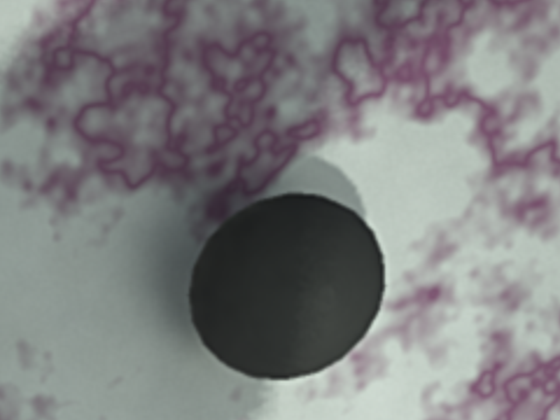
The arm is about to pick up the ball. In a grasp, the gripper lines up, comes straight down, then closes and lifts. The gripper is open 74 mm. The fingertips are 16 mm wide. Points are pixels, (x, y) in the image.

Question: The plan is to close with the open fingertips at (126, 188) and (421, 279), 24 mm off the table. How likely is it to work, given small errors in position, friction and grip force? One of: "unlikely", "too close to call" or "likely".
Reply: likely
